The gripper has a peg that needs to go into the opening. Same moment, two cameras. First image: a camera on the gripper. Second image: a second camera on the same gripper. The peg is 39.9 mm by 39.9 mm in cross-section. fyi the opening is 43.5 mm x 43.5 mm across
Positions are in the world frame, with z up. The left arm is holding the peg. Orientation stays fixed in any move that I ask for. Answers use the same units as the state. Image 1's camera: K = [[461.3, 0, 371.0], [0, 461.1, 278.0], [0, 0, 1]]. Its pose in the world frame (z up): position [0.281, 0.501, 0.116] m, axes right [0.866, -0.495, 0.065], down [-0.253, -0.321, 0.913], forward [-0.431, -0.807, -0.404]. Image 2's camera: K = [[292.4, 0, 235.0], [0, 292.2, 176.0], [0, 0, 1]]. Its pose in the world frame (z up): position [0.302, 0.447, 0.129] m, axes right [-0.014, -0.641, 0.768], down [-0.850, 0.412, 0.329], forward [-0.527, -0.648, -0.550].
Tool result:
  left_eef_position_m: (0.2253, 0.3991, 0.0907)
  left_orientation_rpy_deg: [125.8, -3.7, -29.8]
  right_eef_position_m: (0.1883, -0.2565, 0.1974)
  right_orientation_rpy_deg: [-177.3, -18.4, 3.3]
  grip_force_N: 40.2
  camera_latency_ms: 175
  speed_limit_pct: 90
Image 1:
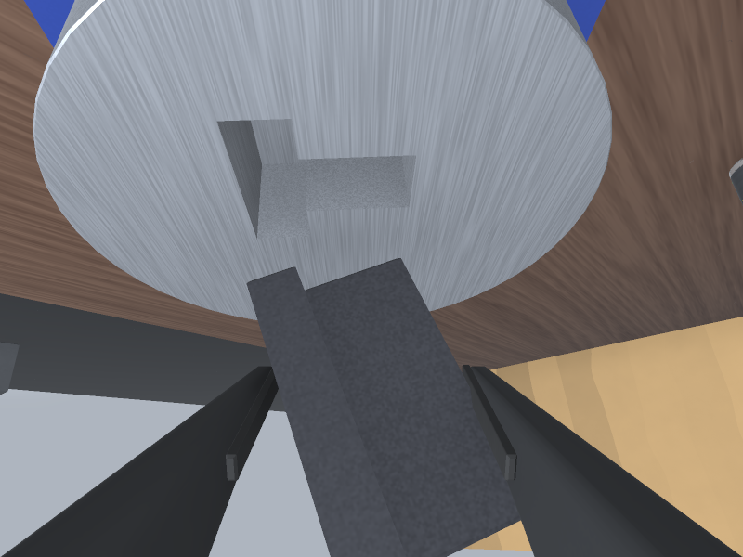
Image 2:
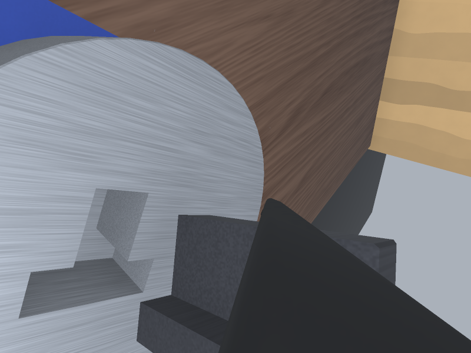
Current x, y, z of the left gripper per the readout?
(0.2253, 0.3991, 0.0907)
